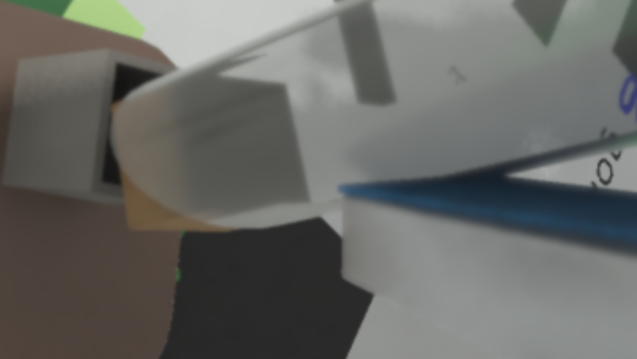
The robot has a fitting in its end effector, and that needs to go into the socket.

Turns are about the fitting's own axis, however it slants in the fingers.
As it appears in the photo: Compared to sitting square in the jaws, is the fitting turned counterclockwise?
no

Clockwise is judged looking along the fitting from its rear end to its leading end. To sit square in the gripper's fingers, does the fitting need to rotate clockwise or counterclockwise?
counterclockwise

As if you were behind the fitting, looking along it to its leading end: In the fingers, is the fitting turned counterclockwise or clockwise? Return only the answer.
clockwise

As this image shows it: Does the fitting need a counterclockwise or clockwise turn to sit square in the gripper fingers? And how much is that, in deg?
counterclockwise, 6°
